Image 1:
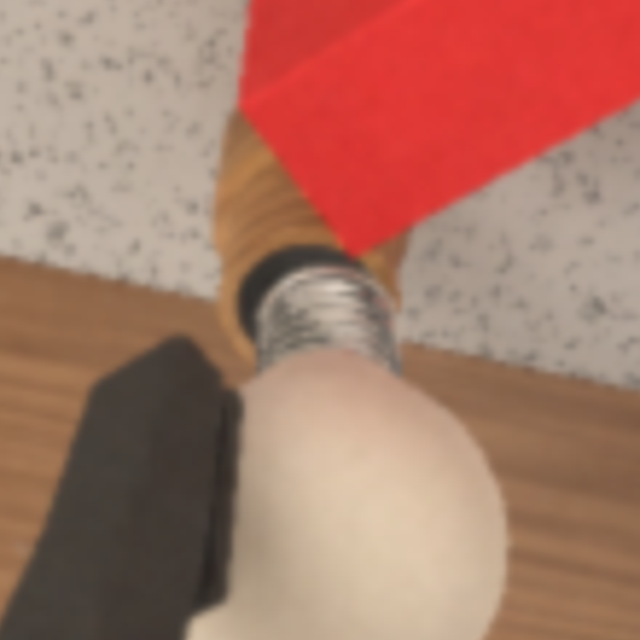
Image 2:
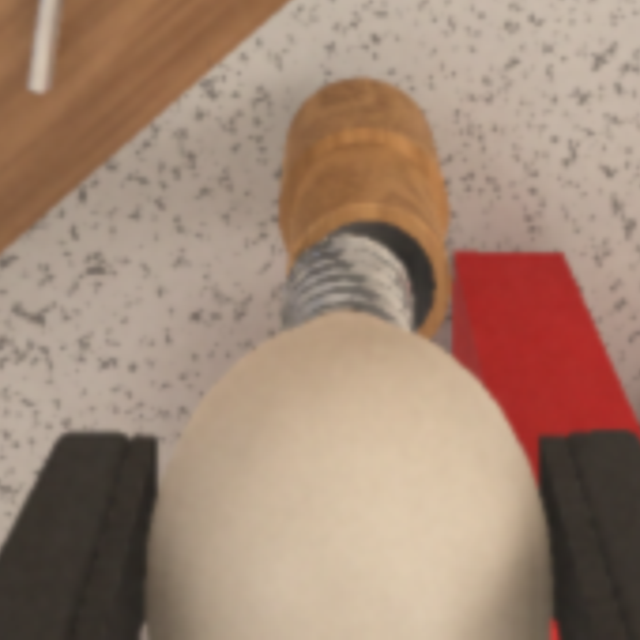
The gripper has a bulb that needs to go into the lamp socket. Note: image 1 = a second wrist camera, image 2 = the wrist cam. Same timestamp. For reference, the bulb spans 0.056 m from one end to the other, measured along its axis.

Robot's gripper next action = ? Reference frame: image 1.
Move the bulb 2.4 mm left and 1.8 mm towards the camera. Then guide it straight in.
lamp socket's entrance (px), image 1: (309, 307)
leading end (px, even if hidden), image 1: (329, 321)
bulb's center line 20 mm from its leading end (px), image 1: (327, 429)
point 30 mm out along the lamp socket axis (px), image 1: (304, 471)
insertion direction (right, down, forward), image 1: [0.03, -0.64, 0.77]
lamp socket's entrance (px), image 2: (368, 286)
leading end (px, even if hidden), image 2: (346, 294)
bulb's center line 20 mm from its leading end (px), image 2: (347, 406)
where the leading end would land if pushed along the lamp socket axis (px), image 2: (346, 293)
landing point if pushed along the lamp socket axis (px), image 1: (329, 320)
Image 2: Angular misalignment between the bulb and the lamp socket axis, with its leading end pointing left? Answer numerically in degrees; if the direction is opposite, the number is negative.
-1
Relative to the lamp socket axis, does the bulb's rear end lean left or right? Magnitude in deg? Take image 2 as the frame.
1 deg left
